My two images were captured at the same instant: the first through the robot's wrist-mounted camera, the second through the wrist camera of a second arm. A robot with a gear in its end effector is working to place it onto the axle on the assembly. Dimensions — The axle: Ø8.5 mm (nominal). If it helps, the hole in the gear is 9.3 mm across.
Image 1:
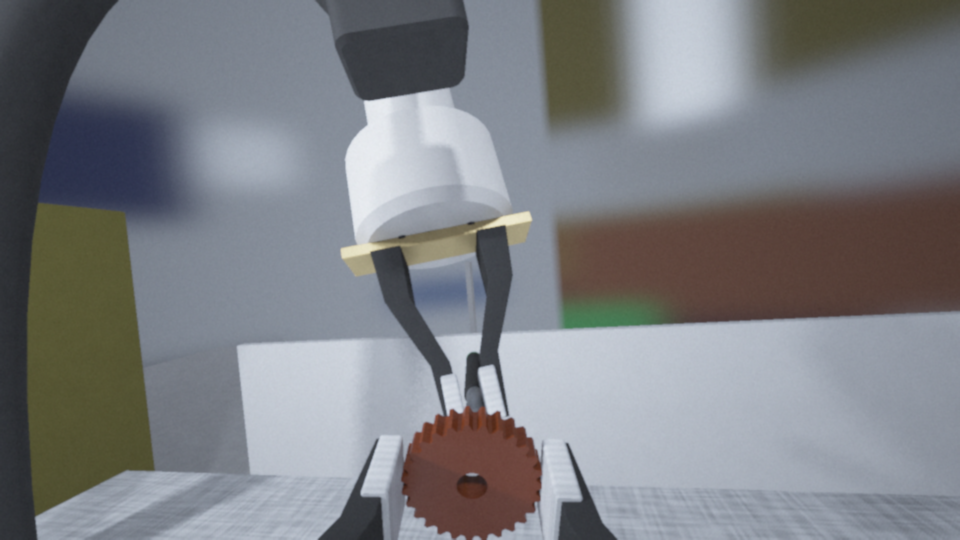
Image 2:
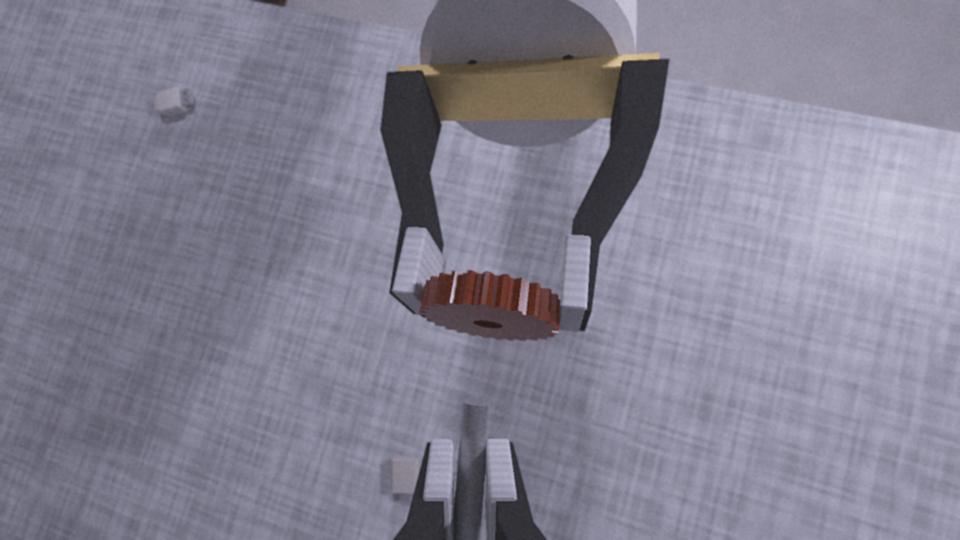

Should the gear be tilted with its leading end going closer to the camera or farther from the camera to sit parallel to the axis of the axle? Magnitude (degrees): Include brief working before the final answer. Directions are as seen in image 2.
If it were straight, the gear would be seen about 87° from end-on
It's seen about 103° from end-on
Its tail end leans 103 - 87 = 16° farther from the camera, so its leading end points closer to the camera
So: 16° farther
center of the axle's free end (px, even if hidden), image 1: [476, 433]
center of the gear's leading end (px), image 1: [472, 463]
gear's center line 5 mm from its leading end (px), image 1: [472, 475]
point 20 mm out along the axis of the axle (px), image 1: [476, 457]
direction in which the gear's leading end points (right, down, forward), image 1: [0.02, -0.28, 0.96]
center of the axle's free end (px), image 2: [476, 402]
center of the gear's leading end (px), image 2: [487, 324]
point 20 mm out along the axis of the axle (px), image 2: [481, 335]
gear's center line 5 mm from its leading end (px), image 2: [490, 308]
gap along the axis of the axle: 23.3 mm
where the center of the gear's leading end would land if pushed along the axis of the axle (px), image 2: [481, 402]
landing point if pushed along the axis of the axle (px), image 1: [472, 435]
